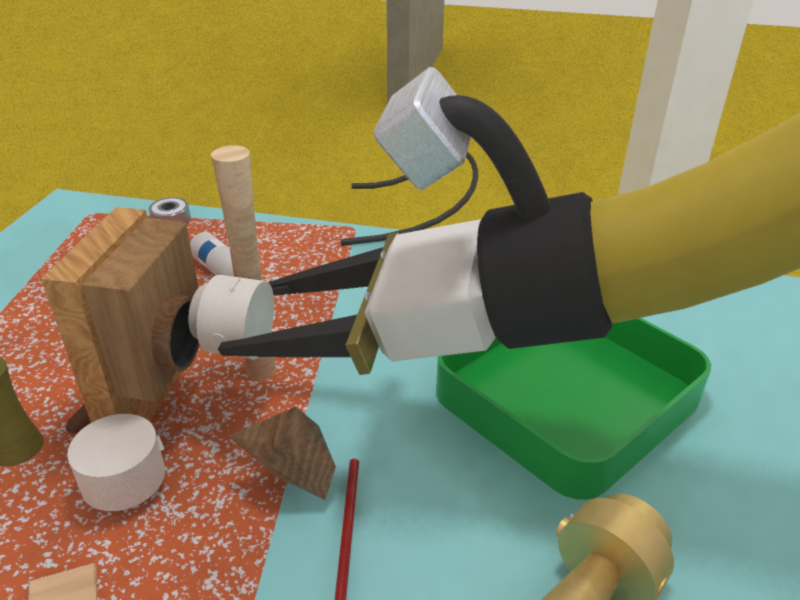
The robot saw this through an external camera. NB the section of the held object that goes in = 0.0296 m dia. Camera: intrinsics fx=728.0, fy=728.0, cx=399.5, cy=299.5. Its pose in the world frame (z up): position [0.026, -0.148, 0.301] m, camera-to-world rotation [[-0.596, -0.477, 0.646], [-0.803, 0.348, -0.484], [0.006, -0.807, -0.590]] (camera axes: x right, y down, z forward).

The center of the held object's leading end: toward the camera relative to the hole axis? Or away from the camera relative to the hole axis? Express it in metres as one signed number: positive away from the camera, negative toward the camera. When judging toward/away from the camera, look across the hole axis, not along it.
0.0102
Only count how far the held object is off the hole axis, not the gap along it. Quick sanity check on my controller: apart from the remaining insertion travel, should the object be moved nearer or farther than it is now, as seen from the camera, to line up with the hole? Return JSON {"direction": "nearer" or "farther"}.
{"direction": "nearer"}
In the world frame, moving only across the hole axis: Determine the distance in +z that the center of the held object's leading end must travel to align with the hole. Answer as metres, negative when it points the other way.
-0.0031
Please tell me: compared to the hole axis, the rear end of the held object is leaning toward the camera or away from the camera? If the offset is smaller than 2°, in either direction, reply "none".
none
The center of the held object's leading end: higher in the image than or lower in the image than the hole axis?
Higher
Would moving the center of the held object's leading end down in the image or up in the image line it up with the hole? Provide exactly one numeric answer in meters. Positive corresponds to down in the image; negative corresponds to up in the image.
0.0128
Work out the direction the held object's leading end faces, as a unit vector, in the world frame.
[0.76, 0.66, 0.01]
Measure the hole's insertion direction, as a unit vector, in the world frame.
[0.74, 0.67, 0.00]
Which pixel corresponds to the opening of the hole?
[186, 334]
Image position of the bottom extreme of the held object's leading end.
[196, 337]
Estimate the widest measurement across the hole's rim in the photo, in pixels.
63
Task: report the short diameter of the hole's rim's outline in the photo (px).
27
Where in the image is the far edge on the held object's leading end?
[211, 313]
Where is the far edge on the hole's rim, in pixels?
[199, 335]
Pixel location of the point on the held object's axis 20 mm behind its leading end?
[236, 316]
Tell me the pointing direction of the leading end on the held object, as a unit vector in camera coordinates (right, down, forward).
[-0.98, -0.14, 0.17]
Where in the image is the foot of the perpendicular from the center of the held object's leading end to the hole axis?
[189, 334]
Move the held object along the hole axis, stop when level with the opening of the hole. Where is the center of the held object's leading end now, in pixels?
[198, 310]
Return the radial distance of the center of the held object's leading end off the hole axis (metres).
0.0164
